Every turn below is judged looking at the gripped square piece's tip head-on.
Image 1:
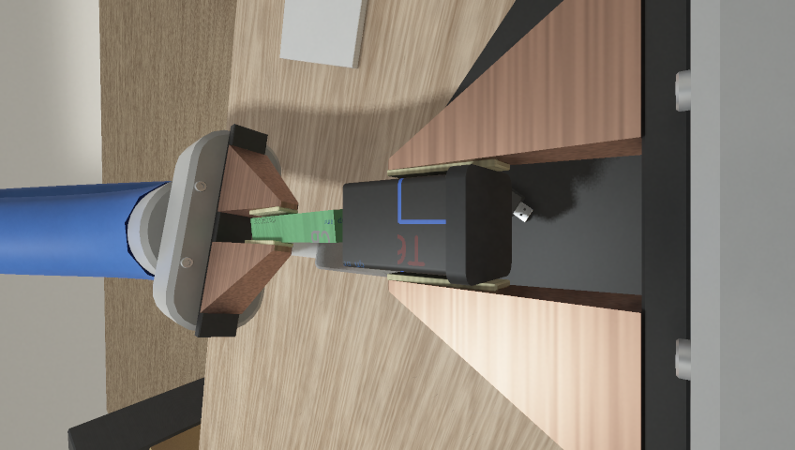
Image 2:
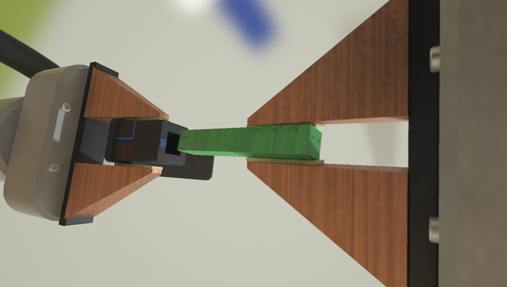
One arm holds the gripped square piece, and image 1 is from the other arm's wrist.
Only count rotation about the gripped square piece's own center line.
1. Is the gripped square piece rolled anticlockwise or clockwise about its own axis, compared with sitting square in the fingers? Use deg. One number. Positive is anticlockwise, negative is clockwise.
14
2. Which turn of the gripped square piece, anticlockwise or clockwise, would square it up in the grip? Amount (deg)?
clockwise, 14°
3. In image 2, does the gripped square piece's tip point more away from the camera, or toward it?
away
